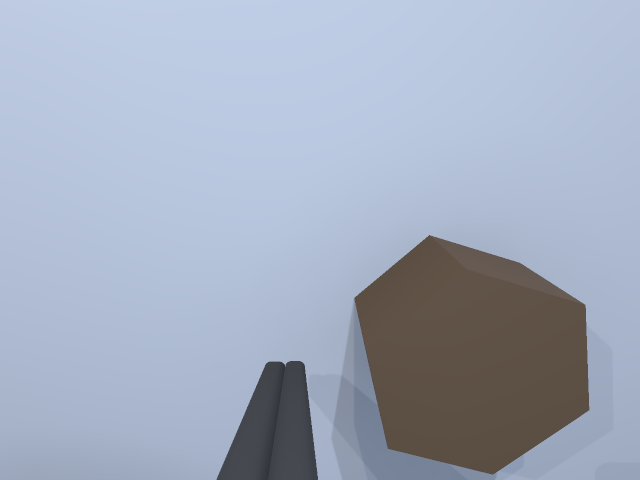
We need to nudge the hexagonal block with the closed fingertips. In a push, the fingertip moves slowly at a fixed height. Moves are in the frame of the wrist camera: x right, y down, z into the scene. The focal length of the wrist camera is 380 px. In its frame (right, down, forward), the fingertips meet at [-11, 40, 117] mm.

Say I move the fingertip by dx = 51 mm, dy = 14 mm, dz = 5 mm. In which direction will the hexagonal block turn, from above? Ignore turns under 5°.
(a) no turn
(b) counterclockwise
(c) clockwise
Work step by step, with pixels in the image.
The push goes from [285, 371] to [447, 411].
In the image, it goes mostly right.
The center of mass is at [459, 348]. Projected to the push's height, it's at [456, 343].
The push's line passes below the center of mass.
Pushing right, below the center of mass, turns it counterclockwise.
Answer: b
